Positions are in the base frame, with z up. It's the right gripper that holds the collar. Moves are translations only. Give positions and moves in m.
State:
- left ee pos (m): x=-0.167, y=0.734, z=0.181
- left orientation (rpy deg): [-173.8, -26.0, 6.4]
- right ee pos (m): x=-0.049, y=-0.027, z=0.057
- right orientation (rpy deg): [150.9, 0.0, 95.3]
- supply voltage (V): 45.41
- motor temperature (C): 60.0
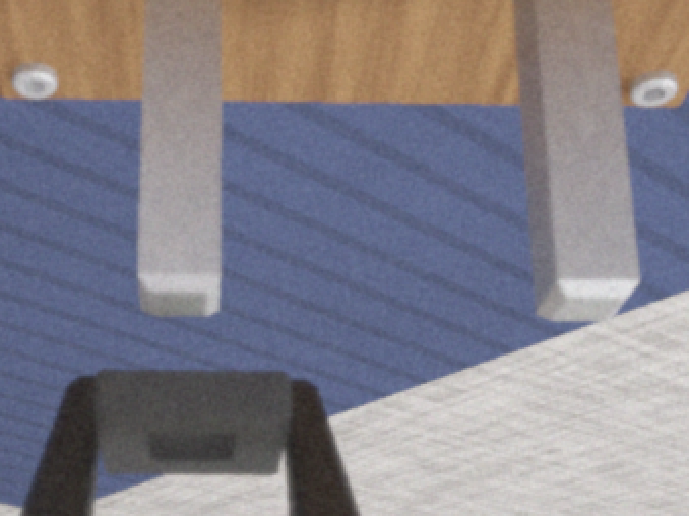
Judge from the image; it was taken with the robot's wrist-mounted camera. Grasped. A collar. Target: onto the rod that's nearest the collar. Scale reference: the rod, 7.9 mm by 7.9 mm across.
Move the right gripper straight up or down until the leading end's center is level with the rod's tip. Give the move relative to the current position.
x=0.000, y=0.000, z=-0.008

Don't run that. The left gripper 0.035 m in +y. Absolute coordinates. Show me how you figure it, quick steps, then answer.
Now at x=-0.167, y=0.734, z=0.181
Move by x=0.000, y=0.035, z=0.000
x: -0.167 + 0.000 = -0.167
y: 0.734 + 0.035 = 0.769
z: 0.181 + 0.000 = 0.181
=> x=-0.167, y=0.769, z=0.181
